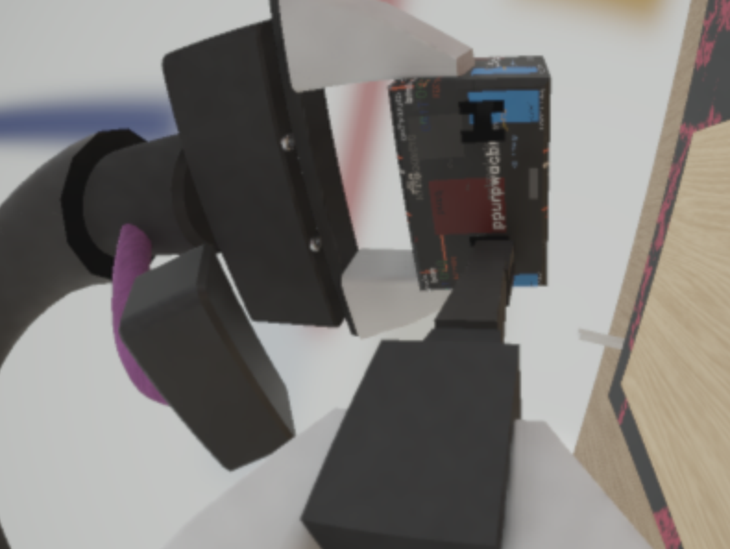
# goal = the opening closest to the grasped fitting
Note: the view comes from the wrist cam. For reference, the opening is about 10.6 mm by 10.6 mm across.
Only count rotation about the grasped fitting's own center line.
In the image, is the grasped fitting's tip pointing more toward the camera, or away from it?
away
